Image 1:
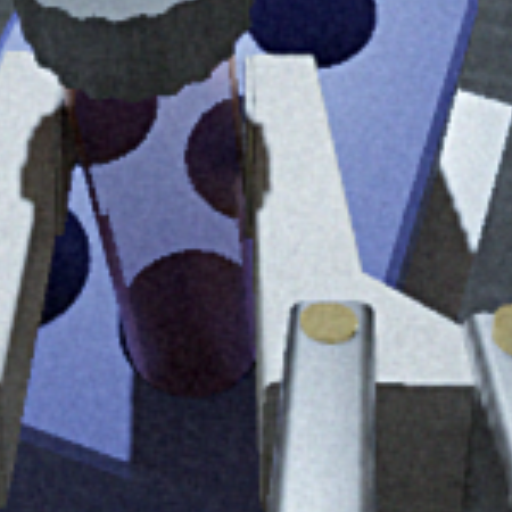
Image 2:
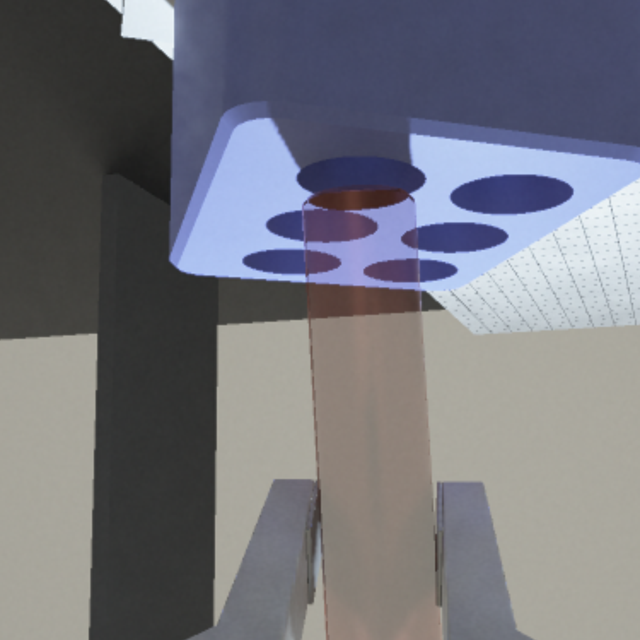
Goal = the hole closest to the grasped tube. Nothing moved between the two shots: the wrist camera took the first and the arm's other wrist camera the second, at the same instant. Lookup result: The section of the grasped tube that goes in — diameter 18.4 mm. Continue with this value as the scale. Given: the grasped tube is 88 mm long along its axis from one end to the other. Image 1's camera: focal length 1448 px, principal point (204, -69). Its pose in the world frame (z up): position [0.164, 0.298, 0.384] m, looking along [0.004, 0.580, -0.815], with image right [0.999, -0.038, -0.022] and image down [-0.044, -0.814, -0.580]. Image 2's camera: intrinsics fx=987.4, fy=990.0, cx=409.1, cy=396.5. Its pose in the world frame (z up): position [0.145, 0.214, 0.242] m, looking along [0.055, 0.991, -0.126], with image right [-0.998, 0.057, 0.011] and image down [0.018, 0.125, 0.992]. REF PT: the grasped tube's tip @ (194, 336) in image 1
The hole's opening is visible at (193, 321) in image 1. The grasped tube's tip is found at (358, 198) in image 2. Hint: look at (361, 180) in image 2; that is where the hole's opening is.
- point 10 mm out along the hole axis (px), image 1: (191, 295)
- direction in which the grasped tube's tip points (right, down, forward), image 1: [0.07, 0.64, 0.76]
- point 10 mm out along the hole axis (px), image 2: (361, 238)
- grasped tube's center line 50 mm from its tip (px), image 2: (376, 507)
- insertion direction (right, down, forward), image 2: [-0.01, -0.99, 0.13]
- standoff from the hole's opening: 4 mm
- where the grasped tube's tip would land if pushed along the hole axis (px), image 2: (358, 172)
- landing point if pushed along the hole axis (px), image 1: (195, 346)
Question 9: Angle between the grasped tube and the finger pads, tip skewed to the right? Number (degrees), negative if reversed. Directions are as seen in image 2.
-4
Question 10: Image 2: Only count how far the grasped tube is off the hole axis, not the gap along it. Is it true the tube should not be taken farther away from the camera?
No
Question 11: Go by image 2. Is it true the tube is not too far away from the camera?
Yes
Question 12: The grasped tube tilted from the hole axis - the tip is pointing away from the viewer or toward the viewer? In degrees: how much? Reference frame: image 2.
toward, 4°
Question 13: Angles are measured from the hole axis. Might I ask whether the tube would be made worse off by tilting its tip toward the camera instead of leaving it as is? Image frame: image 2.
Yes
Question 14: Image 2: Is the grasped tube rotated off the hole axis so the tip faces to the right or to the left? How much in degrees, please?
left, 3°
